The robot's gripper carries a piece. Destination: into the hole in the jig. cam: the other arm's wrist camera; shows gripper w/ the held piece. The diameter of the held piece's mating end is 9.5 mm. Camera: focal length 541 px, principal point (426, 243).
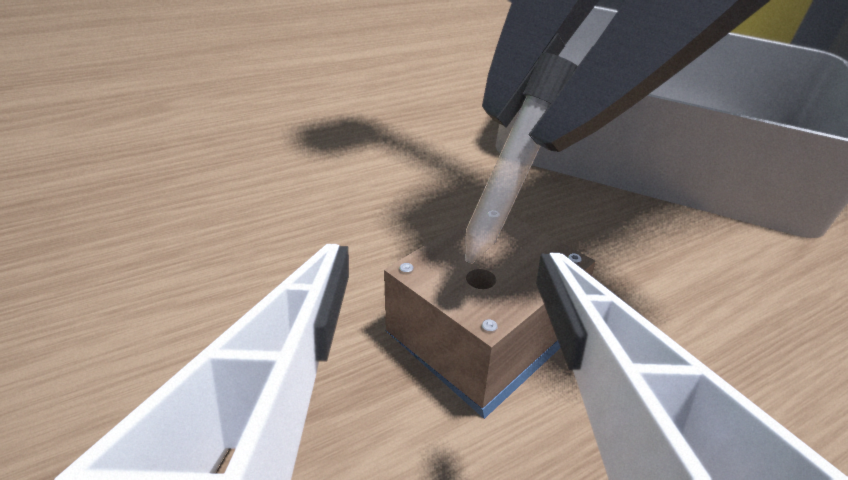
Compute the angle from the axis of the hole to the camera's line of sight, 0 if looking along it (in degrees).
48.6
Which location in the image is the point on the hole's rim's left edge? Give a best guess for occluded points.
(466, 277)
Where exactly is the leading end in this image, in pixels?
(468, 261)
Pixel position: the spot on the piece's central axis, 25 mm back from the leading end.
(504, 184)
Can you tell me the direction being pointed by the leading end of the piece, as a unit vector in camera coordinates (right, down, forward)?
[-0.40, 0.90, 0.19]
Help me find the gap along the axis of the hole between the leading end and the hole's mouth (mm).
18.9
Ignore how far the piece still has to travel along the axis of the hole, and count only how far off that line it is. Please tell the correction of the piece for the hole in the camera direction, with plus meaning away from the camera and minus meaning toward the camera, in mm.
+14.5 mm
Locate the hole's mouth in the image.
(481, 278)
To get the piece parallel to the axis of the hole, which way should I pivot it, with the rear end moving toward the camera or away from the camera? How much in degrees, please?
28.8° toward
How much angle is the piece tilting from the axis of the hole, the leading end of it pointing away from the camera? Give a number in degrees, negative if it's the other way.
-28.8
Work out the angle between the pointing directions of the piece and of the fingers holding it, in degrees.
13.1
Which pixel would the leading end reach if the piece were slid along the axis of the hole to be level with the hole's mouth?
(464, 307)
